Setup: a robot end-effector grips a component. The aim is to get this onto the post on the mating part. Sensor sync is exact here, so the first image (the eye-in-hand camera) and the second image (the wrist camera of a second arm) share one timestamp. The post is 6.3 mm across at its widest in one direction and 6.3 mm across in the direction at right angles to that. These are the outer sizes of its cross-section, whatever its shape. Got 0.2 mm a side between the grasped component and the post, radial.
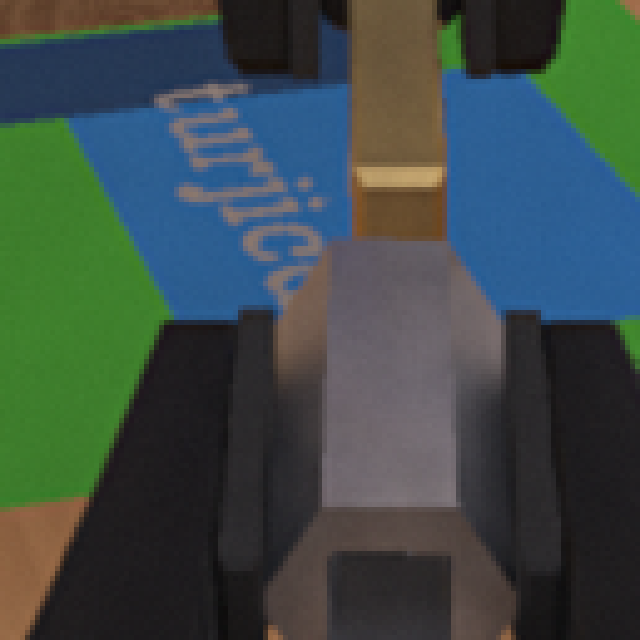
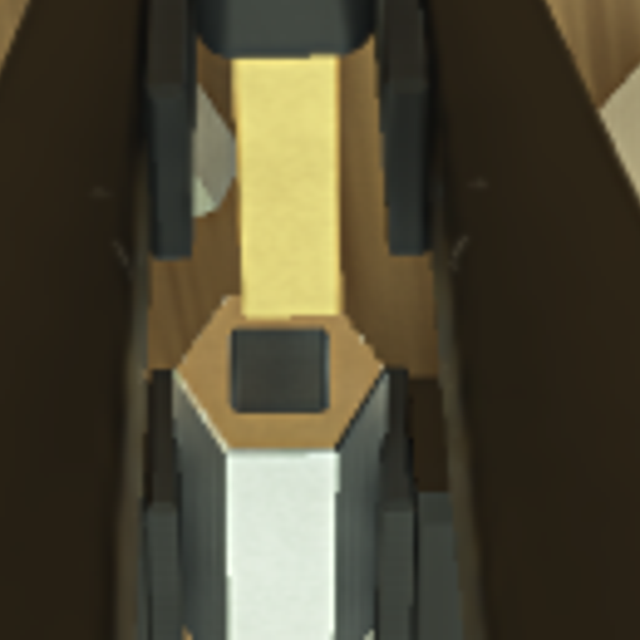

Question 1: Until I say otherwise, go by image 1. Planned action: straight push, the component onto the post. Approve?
Not yet. Tilt the component's tail end 5° away from the viewer, pivoting on its leading end. Shift the component 1 mm to the right. Then slide it straight on.
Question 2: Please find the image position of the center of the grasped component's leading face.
[389, 324]
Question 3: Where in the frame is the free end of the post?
[399, 215]
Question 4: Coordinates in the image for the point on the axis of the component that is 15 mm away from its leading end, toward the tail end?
[389, 468]
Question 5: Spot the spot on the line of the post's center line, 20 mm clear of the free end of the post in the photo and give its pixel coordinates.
[407, 416]
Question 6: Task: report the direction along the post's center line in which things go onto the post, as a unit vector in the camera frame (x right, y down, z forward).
[0.01, -0.41, 0.91]
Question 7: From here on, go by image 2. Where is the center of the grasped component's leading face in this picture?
[279, 369]
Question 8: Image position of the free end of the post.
[291, 280]
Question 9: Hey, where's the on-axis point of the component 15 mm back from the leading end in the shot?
[279, 508]
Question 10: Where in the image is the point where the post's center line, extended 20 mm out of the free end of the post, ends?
[294, 448]
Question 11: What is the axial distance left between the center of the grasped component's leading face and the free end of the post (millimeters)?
11
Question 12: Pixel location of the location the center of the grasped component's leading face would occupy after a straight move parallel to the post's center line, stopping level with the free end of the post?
[277, 275]
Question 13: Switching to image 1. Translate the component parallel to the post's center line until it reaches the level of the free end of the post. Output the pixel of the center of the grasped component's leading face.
[386, 219]
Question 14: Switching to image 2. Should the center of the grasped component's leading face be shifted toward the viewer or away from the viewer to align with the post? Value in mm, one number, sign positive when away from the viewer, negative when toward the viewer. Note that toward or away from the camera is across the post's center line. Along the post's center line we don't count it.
0
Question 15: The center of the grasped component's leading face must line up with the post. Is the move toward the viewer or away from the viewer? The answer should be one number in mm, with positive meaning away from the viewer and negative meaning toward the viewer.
0
